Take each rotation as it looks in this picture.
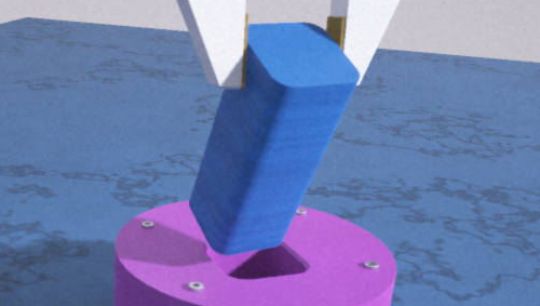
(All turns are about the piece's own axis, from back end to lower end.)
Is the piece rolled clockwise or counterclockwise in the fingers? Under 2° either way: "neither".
counterclockwise
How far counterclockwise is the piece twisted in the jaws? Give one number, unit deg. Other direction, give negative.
6
